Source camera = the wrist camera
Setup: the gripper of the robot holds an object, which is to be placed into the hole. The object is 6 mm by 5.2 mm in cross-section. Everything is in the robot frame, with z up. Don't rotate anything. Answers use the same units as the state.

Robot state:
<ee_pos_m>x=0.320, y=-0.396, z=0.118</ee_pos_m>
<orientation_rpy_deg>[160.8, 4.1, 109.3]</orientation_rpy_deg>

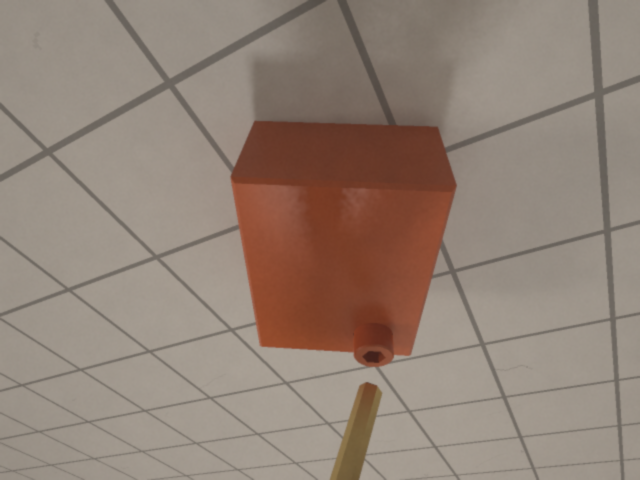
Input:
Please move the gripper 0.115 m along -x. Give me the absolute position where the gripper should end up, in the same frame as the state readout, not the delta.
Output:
x=0.205, y=-0.396, z=0.118

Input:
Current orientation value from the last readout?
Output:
[160.8, 4.1, 109.3]
